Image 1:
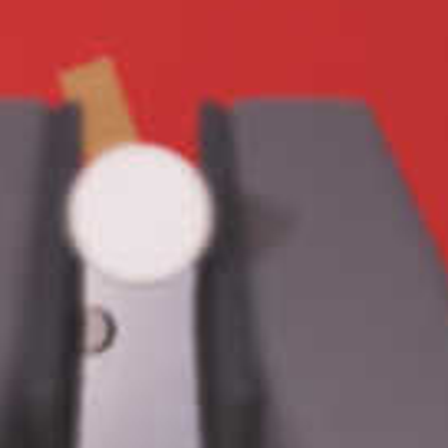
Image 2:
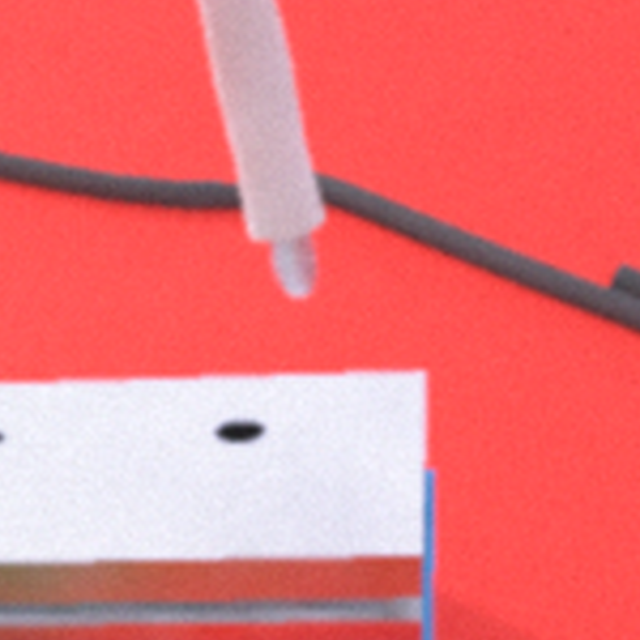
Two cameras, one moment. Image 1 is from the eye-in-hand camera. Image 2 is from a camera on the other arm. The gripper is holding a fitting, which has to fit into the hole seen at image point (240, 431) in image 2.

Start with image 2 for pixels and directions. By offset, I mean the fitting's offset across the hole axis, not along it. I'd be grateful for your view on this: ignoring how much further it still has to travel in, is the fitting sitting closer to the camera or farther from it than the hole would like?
farther
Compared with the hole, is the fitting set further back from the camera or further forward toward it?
Further back
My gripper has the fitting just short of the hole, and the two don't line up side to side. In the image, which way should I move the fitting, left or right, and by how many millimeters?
Left, 7 mm
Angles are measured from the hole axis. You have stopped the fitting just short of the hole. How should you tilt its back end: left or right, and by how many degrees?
Right, 10°
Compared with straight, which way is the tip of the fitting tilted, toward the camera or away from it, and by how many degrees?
Toward the camera, 4°
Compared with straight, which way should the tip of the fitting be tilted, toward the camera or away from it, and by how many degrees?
Away from the camera, 4°
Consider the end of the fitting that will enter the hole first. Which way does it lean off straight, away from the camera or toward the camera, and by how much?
Toward the camera, 4°
